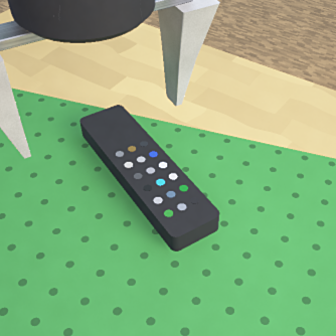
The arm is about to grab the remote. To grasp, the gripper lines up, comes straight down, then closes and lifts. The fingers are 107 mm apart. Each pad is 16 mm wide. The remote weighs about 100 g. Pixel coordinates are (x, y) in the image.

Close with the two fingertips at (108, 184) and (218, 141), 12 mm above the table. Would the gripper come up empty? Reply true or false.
false
